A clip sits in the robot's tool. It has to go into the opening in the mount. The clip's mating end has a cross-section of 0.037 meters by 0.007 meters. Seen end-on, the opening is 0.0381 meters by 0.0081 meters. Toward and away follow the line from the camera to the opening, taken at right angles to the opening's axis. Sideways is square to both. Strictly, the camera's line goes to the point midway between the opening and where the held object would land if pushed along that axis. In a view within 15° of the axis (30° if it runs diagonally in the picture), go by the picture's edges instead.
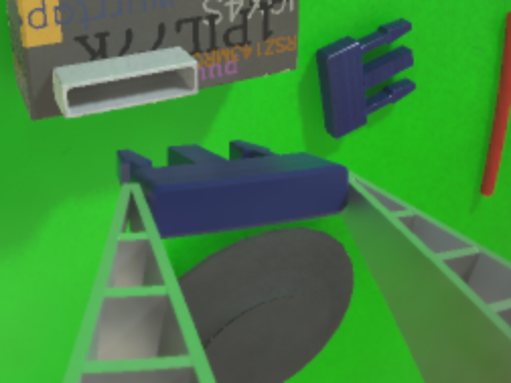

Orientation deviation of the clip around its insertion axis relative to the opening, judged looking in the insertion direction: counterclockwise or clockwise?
clockwise

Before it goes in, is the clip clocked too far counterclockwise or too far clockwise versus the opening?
clockwise

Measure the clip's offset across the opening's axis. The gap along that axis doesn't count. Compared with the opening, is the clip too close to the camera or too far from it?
Too far

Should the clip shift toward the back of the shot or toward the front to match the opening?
Toward the front

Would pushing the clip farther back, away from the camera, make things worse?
Yes

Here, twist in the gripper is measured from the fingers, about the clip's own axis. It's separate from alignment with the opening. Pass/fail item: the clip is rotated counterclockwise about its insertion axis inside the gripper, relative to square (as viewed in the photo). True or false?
True

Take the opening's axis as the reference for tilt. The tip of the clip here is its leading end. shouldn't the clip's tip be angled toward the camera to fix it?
yes

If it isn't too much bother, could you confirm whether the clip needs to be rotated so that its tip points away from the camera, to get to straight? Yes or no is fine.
No
